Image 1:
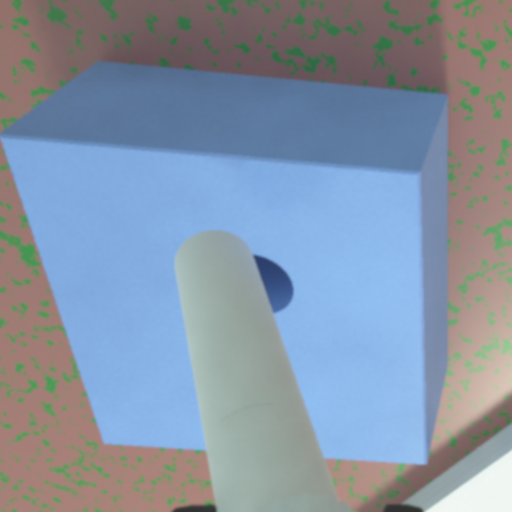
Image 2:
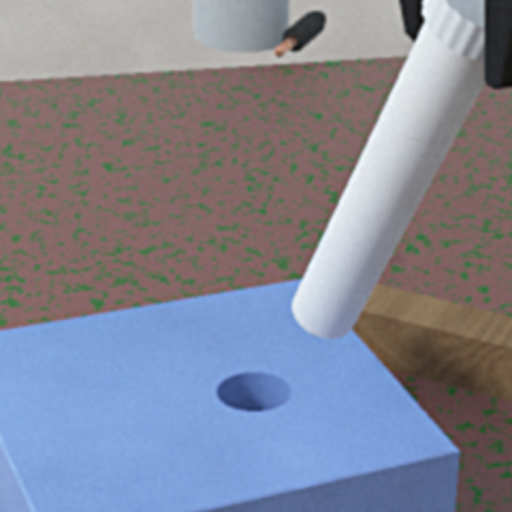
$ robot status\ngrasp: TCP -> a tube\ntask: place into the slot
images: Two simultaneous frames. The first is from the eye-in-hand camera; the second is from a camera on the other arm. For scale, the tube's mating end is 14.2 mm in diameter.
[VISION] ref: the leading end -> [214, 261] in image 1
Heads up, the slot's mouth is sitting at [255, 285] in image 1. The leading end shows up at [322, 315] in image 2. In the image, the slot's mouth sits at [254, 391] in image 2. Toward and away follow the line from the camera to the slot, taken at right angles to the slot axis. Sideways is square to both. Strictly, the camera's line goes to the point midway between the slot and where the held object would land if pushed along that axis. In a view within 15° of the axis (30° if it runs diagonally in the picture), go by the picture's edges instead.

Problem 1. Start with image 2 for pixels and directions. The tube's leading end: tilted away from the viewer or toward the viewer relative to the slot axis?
Away
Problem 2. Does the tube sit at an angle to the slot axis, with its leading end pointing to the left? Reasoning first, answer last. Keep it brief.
Leading end at [322, 315]
50 mm back along its center line: [401, 159]
If it were straight, that would be at [326, 94]
The difference has a component of 72.4 px to the right
At about 5.09 px/mm, that's 72.4 / 5.09 = 14.2 mm
Its rear end leans asin(14.2 / 50) = 16° that way, so its leading end points to the left
=> Yes
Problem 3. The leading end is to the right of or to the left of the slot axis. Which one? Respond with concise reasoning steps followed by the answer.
Leading end at [322, 315], slot at [254, 391]
Gap along the axis ≈ 15.4 mm
Pushed straight in, it lands at [321, 375]
Its miss has a component of 66.9 px to the right
Scale that way ≈ 4.51 px/mm
Offset = 66.9 / 4.51 = 14.8 mm
=> Right
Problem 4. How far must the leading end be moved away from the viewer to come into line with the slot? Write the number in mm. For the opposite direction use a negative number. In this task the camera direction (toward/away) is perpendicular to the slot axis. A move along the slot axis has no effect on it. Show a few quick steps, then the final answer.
Image 2: leading end at [322, 315], slot at [254, 391]
Image 1: leading end at [214, 261], slot at [255, 285]
Let g be the gap along the axis, d the offset away from image 2's camera, and s the offset to the right in image 2
s ≈ 14.8 mm
In image 2 it looks 16.7 mm out along the axis: 0.85 g + 0.53 d - 0.01 s = 16.7
In image 1 it looks -8.9 mm across the axis (right is positive): -0.99 d - 0.12 s = -8.9
Solving: g = 15.3 mm, d = 7.2 mm
=> -7.2
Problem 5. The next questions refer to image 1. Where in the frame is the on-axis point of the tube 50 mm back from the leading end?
[250, 398]
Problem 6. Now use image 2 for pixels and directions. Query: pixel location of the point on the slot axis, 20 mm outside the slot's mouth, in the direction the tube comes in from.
[253, 311]
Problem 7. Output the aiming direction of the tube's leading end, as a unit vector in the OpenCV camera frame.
[-0.37, 0.51, 0.78]
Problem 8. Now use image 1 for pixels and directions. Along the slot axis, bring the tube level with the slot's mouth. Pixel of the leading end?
[240, 221]
